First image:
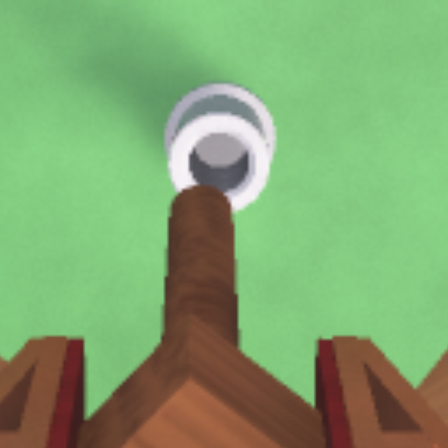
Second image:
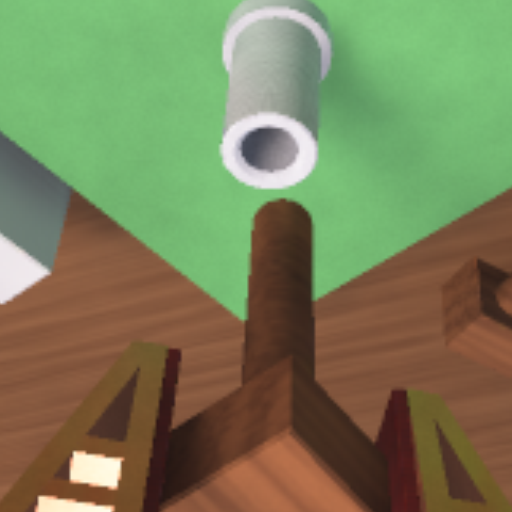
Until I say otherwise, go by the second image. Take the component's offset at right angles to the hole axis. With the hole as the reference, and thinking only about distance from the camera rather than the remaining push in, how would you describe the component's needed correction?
Further from the camera
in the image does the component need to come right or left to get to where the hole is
left
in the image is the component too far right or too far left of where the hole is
too far right
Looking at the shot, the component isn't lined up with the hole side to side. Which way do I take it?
Left
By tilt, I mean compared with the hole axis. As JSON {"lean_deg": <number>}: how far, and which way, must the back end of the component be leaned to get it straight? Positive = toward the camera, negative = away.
{"lean_deg": -14}
